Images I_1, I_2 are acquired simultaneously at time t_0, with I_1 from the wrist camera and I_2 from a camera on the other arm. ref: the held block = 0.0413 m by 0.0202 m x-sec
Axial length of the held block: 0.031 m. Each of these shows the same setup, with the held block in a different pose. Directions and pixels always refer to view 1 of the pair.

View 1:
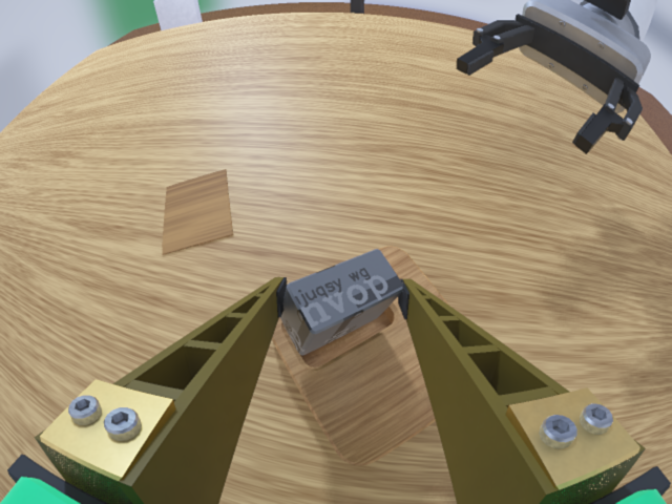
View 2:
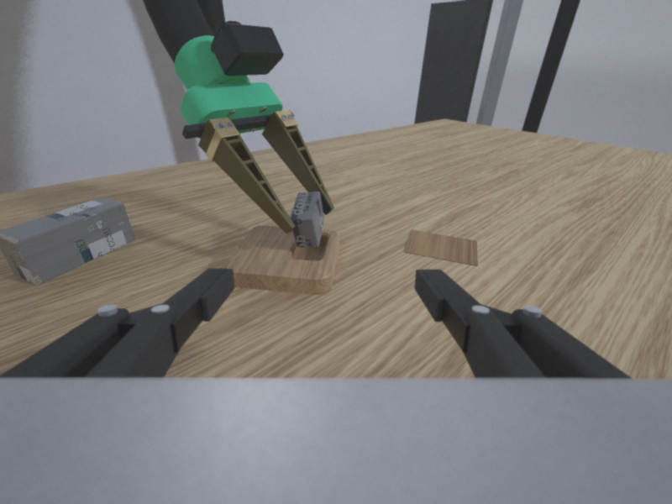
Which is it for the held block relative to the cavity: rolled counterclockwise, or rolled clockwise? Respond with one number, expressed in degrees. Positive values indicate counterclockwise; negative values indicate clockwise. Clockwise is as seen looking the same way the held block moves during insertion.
0
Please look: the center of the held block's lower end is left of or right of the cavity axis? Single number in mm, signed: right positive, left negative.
-4.5
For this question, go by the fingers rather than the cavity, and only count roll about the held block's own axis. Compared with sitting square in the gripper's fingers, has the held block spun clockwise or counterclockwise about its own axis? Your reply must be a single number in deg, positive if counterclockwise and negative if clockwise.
32
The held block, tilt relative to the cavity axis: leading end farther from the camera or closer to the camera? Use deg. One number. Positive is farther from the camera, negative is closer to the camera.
0
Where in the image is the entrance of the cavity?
[340, 320]
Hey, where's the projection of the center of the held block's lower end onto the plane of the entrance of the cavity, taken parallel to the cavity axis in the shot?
[331, 324]

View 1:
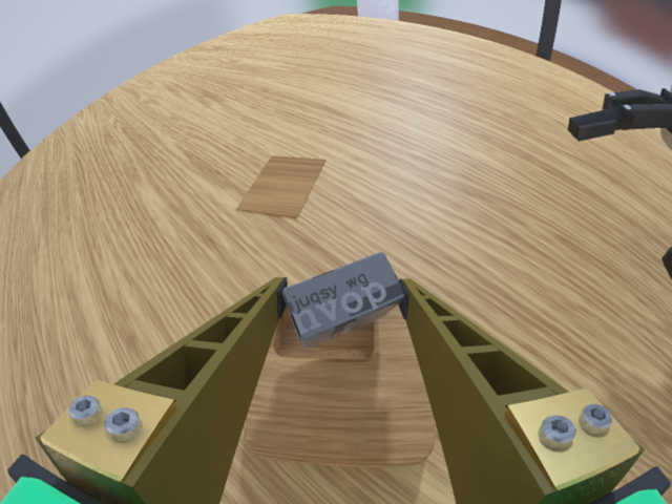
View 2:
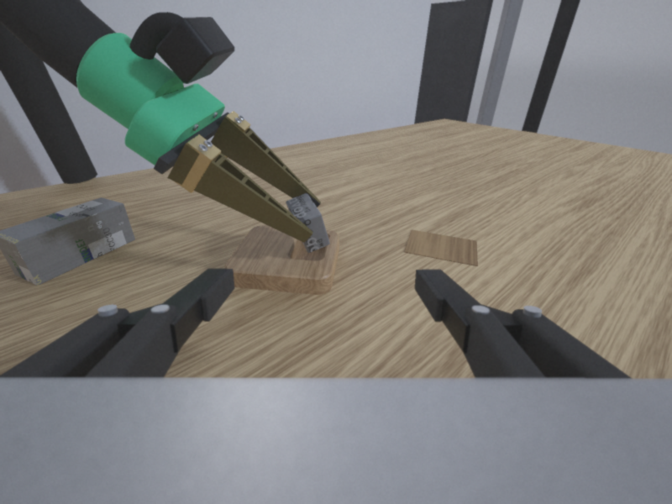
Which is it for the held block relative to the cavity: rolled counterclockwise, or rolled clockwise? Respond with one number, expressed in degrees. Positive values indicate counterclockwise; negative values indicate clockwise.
26
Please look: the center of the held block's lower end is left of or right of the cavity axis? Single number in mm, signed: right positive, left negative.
8.8
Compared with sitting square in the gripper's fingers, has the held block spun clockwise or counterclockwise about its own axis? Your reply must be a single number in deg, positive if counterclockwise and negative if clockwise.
25
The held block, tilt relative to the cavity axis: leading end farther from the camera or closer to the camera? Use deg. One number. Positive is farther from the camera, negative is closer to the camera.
16
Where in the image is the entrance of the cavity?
[323, 330]
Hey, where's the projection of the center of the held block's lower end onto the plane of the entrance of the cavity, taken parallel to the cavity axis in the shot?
[340, 323]

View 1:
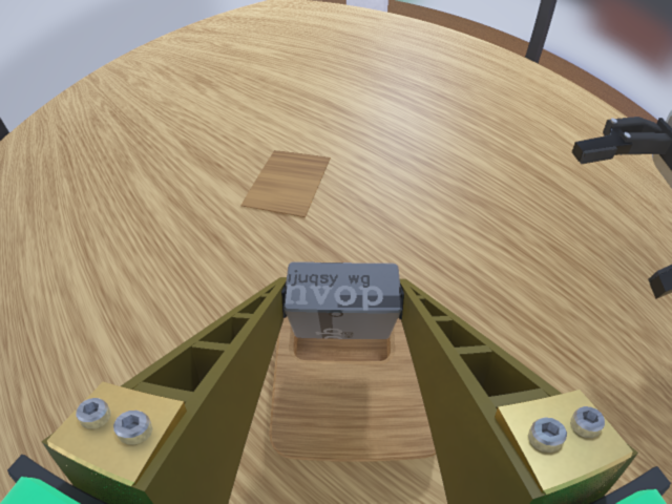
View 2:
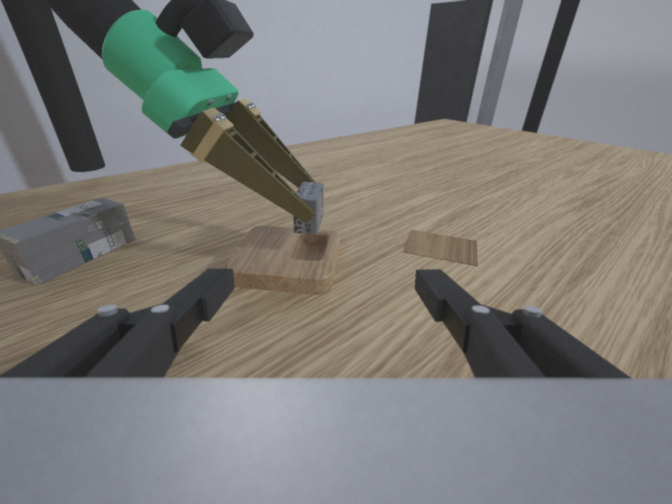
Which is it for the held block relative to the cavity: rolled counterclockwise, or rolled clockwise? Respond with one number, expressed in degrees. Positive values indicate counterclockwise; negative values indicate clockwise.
0
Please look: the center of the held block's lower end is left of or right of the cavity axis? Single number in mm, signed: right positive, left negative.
0.0
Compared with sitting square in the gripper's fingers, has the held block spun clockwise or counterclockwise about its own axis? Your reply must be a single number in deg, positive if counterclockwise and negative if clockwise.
0
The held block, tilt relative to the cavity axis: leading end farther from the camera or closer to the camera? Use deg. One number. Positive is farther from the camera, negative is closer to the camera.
0
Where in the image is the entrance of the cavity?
[342, 333]
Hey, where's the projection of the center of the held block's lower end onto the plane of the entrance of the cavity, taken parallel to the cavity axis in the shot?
[342, 333]

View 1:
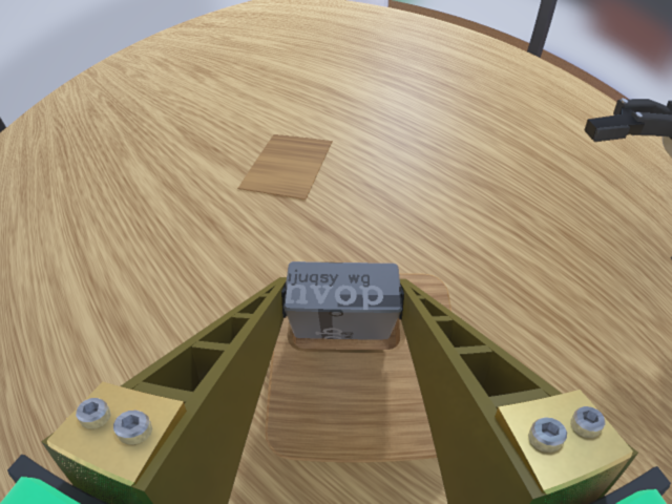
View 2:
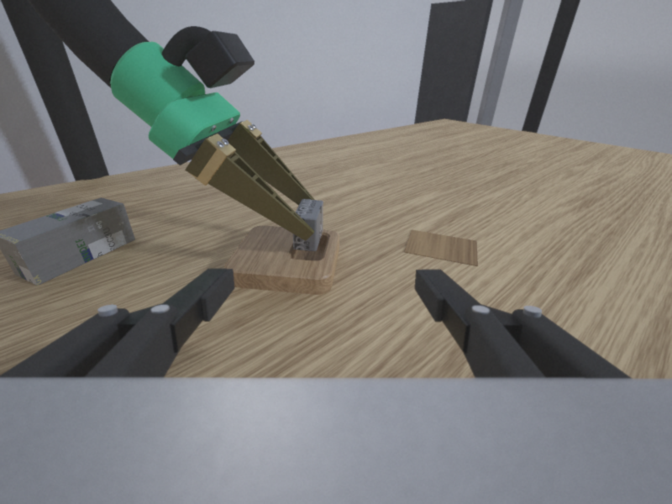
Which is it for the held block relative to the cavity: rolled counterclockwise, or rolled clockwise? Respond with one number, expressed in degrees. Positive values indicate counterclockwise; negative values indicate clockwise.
0
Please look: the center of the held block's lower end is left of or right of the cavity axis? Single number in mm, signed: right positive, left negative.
-2.0
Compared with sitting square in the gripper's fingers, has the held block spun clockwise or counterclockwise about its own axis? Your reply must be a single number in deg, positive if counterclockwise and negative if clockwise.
0
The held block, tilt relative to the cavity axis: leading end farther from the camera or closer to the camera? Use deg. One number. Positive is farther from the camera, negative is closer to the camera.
0
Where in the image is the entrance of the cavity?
[346, 318]
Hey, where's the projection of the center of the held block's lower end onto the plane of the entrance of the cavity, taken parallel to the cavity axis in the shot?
[342, 321]
